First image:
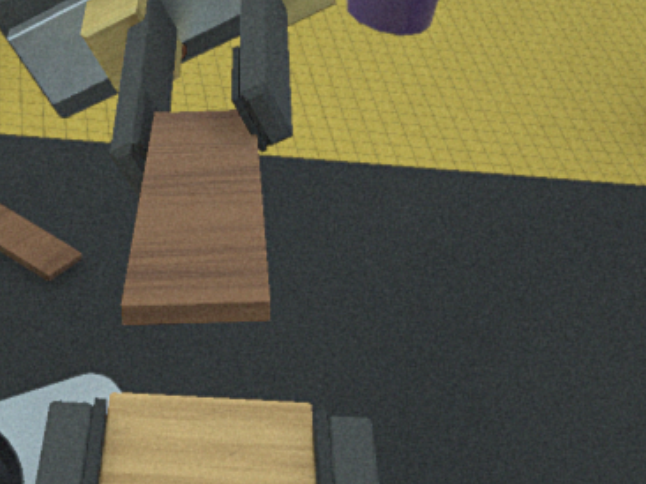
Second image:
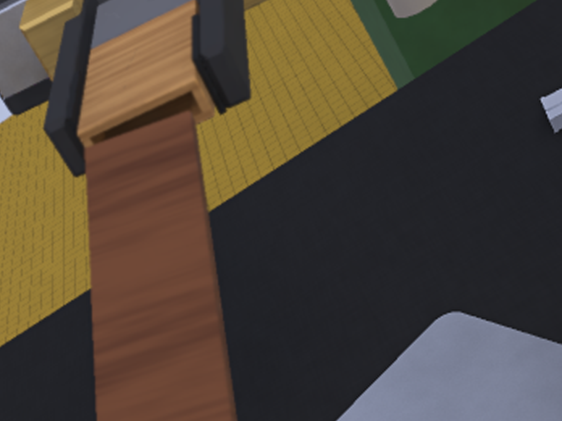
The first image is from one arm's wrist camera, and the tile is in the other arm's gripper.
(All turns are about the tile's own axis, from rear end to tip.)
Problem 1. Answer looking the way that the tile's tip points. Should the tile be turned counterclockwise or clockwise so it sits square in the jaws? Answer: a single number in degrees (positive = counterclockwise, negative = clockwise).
-24
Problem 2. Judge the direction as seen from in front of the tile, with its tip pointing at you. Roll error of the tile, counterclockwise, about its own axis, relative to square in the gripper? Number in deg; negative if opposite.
-24
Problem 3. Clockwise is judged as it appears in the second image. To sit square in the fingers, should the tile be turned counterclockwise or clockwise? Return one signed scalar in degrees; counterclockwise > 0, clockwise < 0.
-24
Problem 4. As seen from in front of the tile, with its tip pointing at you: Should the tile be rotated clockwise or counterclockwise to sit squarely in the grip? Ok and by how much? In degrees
24 degrees counterclockwise
